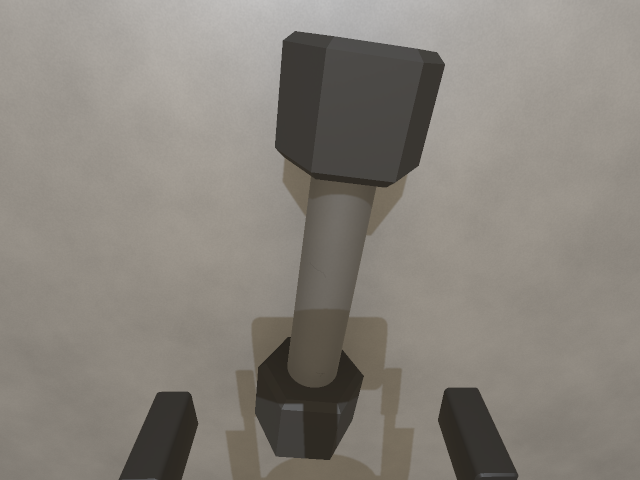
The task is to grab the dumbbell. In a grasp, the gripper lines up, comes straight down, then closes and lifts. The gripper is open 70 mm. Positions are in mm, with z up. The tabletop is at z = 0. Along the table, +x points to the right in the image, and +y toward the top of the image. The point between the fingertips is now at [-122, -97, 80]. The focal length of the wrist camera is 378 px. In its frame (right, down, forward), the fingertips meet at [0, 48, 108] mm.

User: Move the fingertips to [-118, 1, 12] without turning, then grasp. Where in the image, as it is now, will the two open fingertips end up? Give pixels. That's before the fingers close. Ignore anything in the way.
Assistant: [218, 20] and [436, 19]

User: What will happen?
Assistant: It slips out as the fingers close.

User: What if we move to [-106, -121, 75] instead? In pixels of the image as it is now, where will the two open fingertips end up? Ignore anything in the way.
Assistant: [260, 441] and [473, 438]

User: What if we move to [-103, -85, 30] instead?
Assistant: [274, 273] and [454, 271]

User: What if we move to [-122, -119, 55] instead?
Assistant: [223, 387] and [411, 385]

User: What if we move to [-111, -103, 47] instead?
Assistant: [252, 341] and [441, 338]
